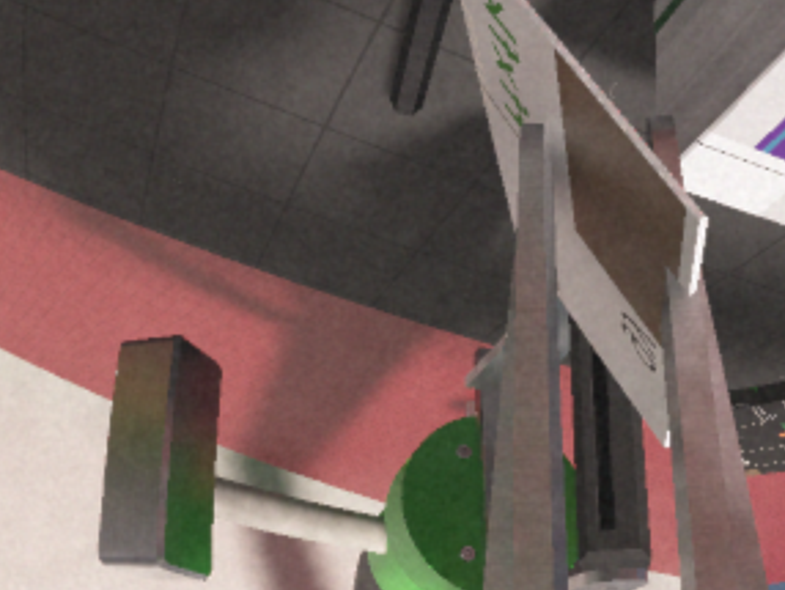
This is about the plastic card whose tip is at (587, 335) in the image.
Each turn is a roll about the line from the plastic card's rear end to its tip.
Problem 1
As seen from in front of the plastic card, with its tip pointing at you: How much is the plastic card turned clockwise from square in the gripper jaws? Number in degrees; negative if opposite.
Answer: 29.8

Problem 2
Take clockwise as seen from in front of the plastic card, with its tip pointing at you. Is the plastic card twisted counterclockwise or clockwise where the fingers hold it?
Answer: clockwise
